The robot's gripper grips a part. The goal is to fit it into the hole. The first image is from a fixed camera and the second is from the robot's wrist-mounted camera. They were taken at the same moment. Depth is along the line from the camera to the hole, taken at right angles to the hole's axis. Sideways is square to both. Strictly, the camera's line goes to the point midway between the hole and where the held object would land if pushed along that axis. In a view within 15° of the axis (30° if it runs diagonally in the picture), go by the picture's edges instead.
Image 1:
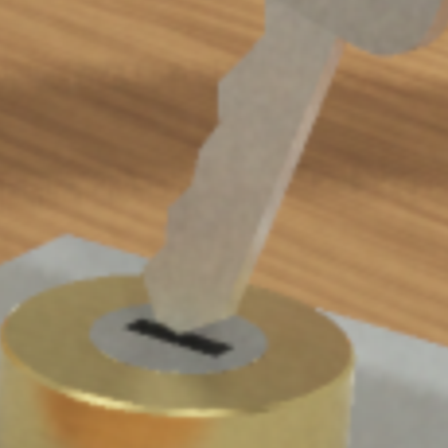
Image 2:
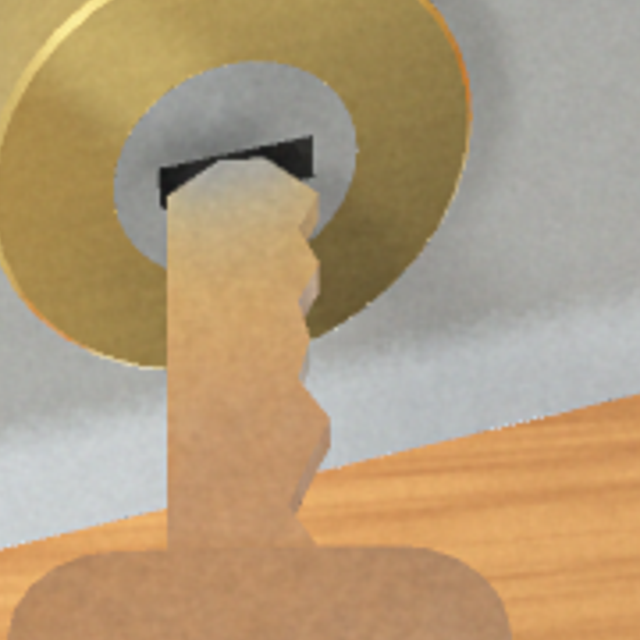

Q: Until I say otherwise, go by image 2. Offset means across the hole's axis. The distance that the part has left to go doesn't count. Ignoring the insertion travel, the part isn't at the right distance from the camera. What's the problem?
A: It's too close to the camera.
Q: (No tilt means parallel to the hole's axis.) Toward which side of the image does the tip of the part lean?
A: Right
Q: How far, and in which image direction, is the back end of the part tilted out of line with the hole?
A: 16.5° to the left
